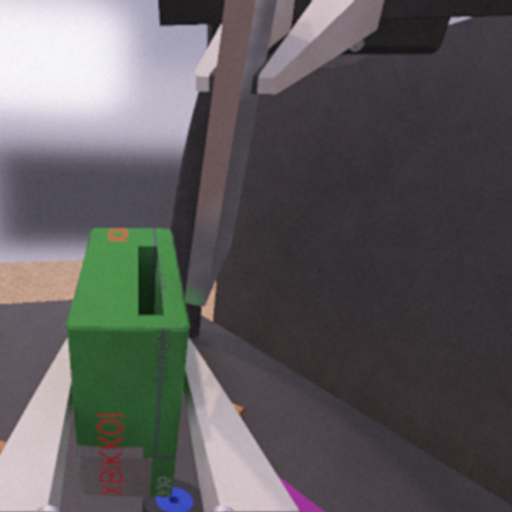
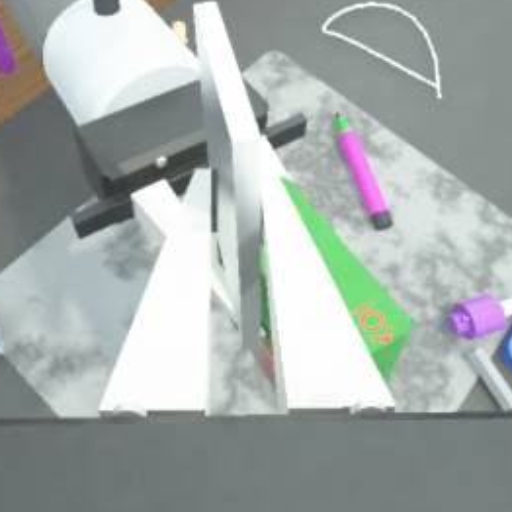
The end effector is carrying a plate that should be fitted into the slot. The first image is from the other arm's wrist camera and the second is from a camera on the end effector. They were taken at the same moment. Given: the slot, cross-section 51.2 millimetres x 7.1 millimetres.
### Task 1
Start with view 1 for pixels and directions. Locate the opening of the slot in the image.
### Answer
(149, 275)
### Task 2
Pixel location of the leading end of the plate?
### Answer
(210, 270)
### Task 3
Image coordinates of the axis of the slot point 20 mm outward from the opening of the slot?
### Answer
(151, 215)
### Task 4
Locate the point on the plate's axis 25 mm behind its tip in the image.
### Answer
(223, 193)
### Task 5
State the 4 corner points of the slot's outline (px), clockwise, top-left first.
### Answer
(138, 245), (157, 245), (164, 315), (138, 315)
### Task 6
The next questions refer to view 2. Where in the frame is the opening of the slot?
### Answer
(281, 254)
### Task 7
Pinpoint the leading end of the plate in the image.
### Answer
(235, 281)
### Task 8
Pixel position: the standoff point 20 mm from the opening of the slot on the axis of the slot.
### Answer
(284, 220)
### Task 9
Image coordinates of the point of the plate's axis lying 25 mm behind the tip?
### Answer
(233, 239)
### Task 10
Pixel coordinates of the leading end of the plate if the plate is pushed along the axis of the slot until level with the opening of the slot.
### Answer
(235, 283)
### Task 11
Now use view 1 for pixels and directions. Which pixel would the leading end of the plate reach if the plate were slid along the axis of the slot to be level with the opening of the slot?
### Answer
(210, 273)
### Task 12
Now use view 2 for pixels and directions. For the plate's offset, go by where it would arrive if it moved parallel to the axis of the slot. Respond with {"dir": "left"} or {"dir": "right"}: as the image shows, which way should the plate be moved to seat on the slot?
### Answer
{"dir": "right"}
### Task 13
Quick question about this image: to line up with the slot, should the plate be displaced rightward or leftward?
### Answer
It should be displaced rightward.
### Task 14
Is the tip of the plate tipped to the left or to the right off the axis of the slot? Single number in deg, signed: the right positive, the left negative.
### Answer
2
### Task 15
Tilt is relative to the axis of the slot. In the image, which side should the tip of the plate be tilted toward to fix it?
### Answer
Left
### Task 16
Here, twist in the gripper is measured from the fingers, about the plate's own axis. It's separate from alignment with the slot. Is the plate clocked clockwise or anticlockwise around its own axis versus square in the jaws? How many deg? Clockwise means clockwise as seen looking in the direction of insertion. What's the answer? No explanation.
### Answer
10° anticlockwise
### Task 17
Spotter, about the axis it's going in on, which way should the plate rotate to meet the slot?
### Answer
Counterclockwise
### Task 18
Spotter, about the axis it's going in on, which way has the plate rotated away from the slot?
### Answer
Clockwise
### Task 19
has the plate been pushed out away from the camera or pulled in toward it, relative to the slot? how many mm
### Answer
pulled in toward the camera, 13.2 mm
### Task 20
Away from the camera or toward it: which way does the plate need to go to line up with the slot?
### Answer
away
